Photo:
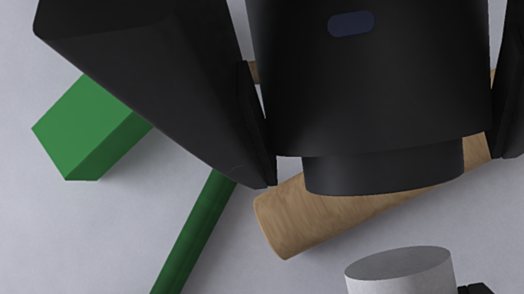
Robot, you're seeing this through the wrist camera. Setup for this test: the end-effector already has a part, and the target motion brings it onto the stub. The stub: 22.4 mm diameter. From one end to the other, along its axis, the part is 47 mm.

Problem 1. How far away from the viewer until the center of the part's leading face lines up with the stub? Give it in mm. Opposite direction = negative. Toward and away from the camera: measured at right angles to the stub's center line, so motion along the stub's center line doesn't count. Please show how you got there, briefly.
Leading end at (383, 178), stub at (396, 261)
Gap along the axis ≈ 16.9 mm
Pushed straight on, it lands at (398, 252)
Its miss has a component of 8.7 px away from the viewer
Scale that way ≈ 1.22 px/mm
Offset = 8.7 / 1.22 = 7.1 mm
=> -7.1
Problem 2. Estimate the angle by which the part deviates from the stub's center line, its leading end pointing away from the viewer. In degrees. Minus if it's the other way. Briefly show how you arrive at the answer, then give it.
If it were straight, the part would be seen about 83° from end-on
It's seen about 80° from end-on
Its rear end leans 83 - 80 = 3° toward the viewer, so its leading end points away from the viewer
=> 3
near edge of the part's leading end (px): (386, 194)
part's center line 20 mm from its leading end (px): (373, 85)
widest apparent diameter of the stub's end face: 107 px
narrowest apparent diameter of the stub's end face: 29 px
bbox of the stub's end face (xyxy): [344, 245, 450, 280]
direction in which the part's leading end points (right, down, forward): [0.13, 0.97, 0.22]
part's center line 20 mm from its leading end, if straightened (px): (364, 86)
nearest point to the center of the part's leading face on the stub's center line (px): (380, 184)
